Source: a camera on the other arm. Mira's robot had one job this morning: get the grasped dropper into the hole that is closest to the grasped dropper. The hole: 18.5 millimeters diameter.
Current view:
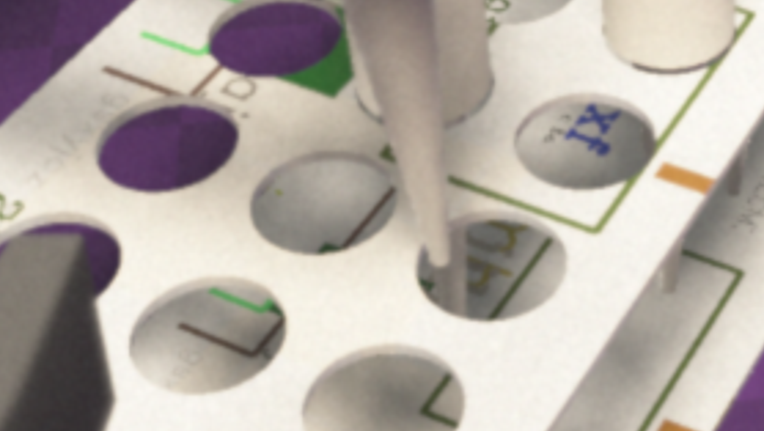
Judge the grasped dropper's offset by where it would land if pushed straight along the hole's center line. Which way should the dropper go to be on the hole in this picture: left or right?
right
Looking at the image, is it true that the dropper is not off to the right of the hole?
Yes
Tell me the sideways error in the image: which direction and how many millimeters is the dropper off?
Left, 5.9 mm
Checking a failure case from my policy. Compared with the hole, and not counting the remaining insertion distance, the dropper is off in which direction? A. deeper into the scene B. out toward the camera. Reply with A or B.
B
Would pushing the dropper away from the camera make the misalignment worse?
No
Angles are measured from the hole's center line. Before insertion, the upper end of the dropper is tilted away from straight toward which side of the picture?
Left
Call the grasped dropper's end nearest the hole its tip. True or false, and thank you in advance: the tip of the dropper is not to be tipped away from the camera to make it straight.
True
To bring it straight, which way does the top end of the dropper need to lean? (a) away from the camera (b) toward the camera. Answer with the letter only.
a
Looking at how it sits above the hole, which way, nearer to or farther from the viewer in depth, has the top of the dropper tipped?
Toward the viewer
